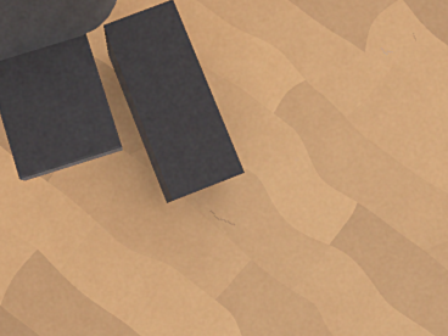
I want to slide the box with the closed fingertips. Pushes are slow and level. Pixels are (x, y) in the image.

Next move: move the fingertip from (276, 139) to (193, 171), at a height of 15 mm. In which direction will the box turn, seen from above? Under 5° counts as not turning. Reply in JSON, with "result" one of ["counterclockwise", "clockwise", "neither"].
{"result": "clockwise"}

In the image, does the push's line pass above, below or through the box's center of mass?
Below it

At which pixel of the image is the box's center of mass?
(169, 108)
